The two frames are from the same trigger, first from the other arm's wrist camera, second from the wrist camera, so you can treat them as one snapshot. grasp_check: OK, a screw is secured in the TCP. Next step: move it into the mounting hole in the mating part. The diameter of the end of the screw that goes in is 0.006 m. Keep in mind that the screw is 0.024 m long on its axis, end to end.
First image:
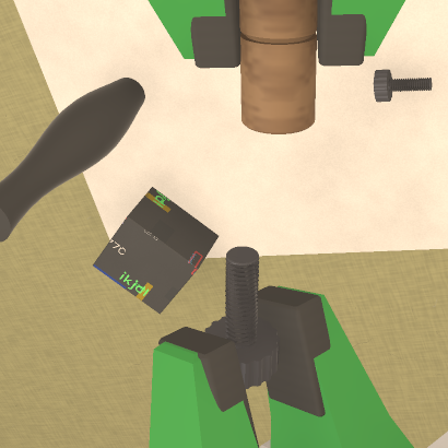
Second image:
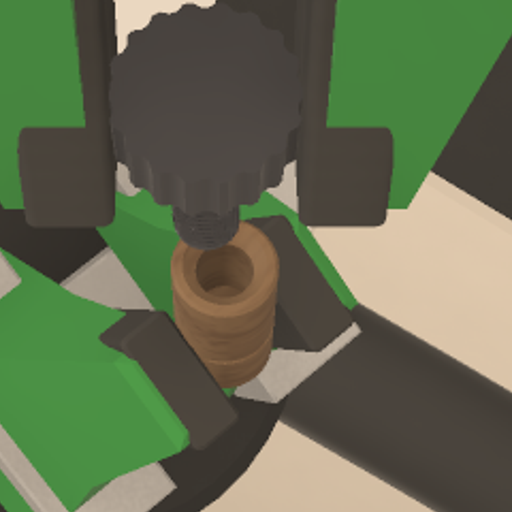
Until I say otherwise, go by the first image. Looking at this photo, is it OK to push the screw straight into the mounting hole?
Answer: No. Swing the screw's rear end 3 degrees closer to the camera, pivoting on its tip. Shift the screw 6 mm right and 5 mm closer to the camera. Then push it straight in.
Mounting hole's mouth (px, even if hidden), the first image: [278, 121]
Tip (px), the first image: [242, 254]
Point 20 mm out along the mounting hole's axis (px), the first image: [278, 234]
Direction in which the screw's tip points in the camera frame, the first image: [0.05, -0.90, -0.44]
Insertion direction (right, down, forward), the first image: [0.01, -0.92, -0.40]
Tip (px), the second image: [206, 220]
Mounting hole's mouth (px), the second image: [224, 265]
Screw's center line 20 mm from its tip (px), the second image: [205, 118]
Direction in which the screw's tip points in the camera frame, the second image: [-0.02, 0.26, 0.96]
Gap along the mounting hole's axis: 26 mm
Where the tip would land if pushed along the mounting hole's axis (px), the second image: [208, 330]
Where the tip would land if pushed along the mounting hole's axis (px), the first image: [239, 112]
